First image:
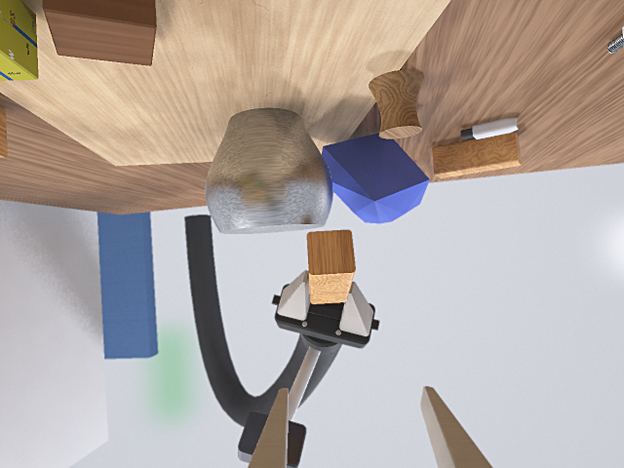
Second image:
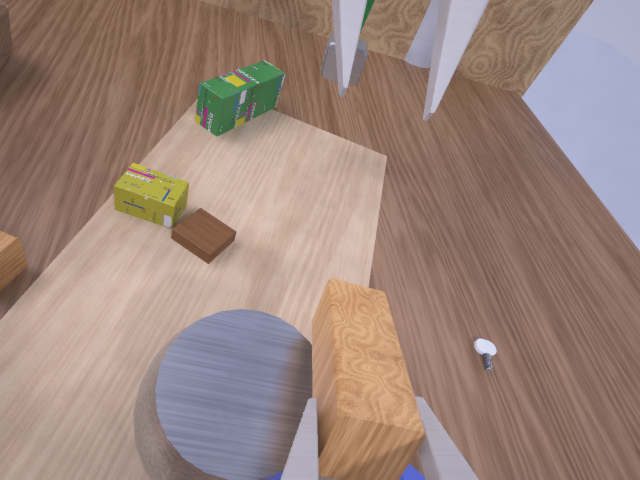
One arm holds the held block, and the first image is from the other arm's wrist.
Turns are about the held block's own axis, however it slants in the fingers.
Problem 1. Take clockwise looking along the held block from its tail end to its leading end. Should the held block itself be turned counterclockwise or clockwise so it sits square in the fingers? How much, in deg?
counterclockwise, 18 deg
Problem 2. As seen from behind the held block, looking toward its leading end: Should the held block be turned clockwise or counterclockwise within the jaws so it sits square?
counterclockwise
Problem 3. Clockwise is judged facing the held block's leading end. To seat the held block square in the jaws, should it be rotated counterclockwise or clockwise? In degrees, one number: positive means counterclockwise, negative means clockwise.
-18
